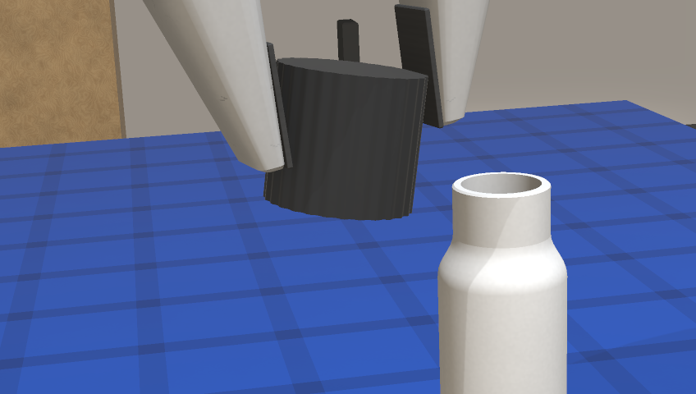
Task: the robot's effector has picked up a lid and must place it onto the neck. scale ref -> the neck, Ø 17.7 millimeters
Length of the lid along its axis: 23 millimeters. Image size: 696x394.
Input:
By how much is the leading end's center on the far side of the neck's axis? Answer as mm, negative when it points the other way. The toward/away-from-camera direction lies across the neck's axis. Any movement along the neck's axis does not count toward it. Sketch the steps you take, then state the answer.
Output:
Leading end at x=337, y=202, neck at x=501, y=183
Gap along the axis ≈ 2.1 mm
Pushed straight on, it lands at x=338, y=215
Its miss has a component of 27.5 px towards the camera
Scale that way ≈ 1.49 px/mm
Offset = 27.5 / 1.49 = 18.5 mm
Final answer: -18.5

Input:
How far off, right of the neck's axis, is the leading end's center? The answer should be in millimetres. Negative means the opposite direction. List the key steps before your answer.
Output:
Leading end at x=337, y=202, neck at x=501, y=183
Gap along the axis ≈ 2.1 mm
Pushed straight on, it lands at x=338, y=215
Its miss has a component of 163.3 px left
Scale that way ≈ 5.77 px/mm
Offset = 163.3 / 5.77 = 28.3 mm
Final answer: -28.3

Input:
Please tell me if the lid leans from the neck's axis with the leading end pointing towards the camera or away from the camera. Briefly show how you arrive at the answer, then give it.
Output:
Leading end at x=337, y=202
20 mm back along its center line: x=350, y=83
If it were straight, that would be at x=332, y=83
The difference has a component of 1.5 px away from the camera
At about 1.09 px/mm, that's 1.5 / 1.09 = 1.4 mm
Its rear end leans asin(1.4 / 20) = 4° that way, so its leading end points towards the camera
Final answer: towards

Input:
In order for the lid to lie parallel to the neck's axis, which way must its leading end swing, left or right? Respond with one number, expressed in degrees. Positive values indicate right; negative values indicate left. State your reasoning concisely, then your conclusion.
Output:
Leading end at x=337, y=202
20 mm back along its center line: x=350, y=83
If it were straight, that would be at x=332, y=83
The difference has a component of 17.7 px right
At about 6.13 px/mm, that's 17.7 / 6.13 = 2.9 mm
Its rear end leans asin(2.9 / 20) = 8° that way, so its leading end points left
Final answer: 8
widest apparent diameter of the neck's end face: 99 px
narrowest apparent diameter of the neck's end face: 24 px
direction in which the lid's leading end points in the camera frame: [-0.11, 0.97, 0.19]
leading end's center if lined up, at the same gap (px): x=501, y=171
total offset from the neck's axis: 33.8 mm
